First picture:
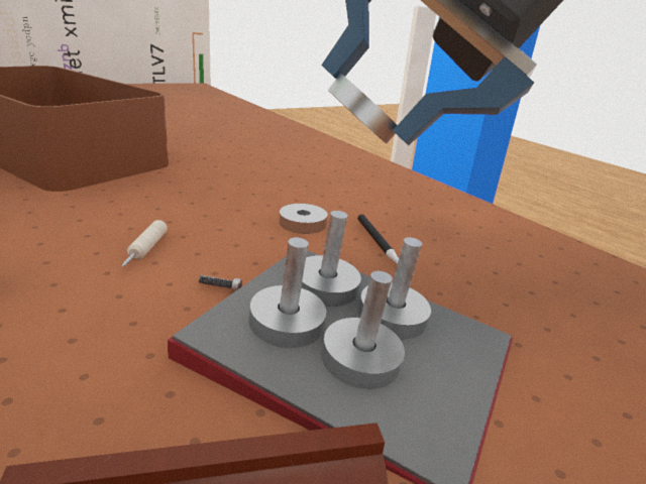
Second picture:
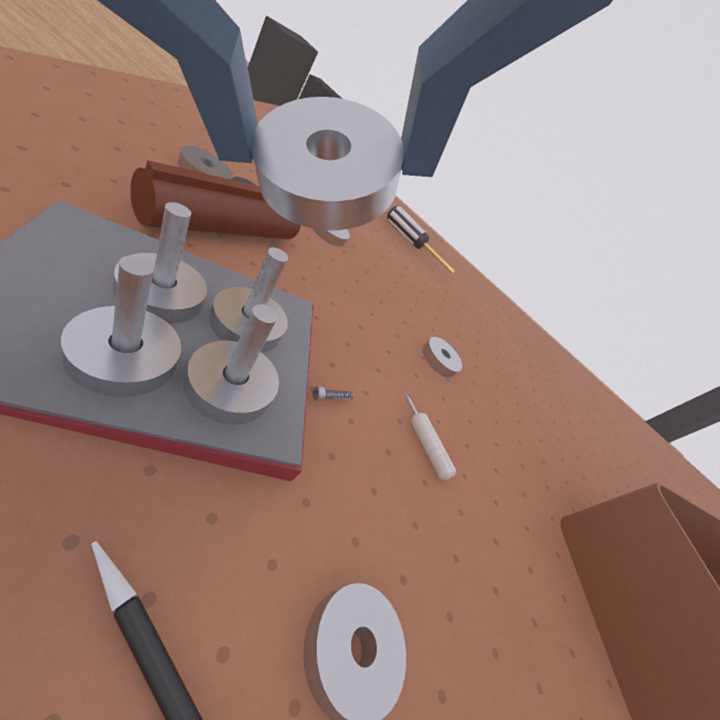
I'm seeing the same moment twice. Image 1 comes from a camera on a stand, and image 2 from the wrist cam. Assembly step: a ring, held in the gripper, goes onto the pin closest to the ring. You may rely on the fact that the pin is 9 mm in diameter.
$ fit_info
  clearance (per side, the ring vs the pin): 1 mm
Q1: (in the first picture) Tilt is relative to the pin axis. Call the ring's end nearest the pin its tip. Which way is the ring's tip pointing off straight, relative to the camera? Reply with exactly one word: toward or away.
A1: toward
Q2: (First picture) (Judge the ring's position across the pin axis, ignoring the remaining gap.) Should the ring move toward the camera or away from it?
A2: away
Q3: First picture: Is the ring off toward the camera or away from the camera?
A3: toward the camera
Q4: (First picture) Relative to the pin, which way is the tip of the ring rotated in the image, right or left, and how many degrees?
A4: Left, 31.0 degrees
